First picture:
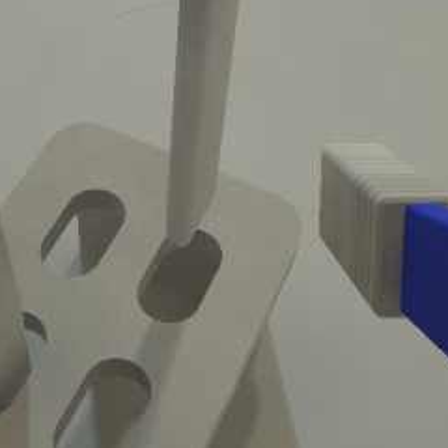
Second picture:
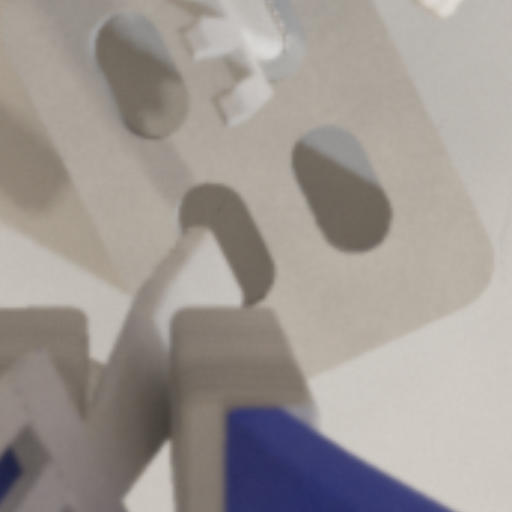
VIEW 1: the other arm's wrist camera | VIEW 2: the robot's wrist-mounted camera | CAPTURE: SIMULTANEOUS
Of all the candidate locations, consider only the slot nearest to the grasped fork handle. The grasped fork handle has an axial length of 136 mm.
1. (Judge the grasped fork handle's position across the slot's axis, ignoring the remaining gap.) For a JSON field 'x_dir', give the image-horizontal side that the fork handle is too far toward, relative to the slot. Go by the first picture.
right

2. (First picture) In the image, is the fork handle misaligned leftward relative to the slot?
No

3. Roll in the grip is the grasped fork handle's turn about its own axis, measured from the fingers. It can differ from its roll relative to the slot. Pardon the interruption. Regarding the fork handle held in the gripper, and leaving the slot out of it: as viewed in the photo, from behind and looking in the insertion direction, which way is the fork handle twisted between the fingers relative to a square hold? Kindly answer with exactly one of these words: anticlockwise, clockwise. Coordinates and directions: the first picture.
anticlockwise

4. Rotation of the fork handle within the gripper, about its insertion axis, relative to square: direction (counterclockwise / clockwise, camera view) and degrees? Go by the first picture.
counterclockwise, 26.9°
